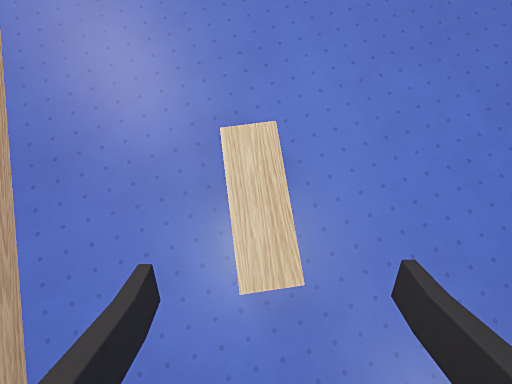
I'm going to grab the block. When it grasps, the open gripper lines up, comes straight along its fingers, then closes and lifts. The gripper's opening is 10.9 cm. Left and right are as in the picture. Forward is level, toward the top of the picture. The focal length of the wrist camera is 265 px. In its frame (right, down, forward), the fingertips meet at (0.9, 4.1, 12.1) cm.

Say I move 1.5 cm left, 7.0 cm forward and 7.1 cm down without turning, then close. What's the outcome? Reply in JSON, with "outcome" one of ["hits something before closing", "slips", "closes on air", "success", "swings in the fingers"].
{"outcome": "closes on air"}
